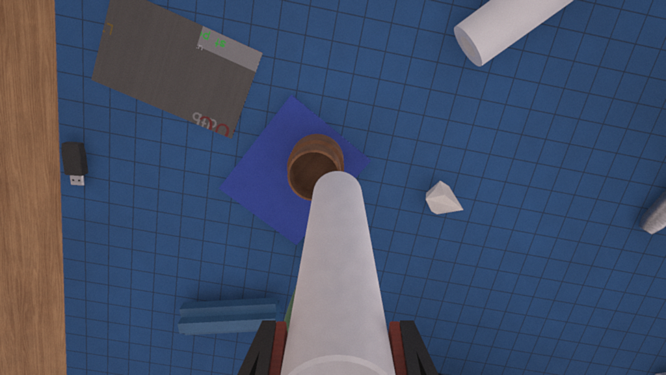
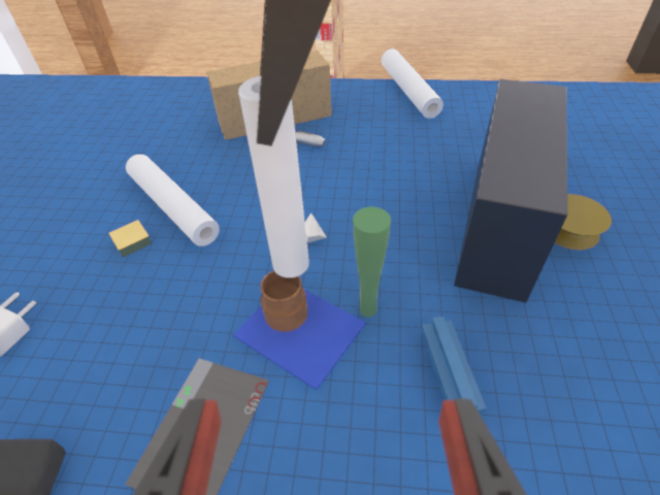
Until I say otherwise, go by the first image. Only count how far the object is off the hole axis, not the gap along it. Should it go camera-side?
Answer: Yes.
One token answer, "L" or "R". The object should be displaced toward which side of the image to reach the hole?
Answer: L
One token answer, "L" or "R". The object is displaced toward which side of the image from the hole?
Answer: R
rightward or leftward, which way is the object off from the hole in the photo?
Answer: rightward
